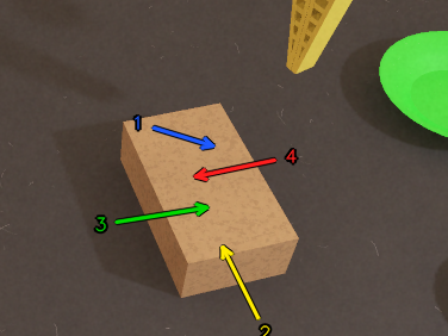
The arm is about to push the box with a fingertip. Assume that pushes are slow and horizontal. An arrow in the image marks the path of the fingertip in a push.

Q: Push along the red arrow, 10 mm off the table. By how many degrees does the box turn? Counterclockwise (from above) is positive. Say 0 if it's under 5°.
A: 24
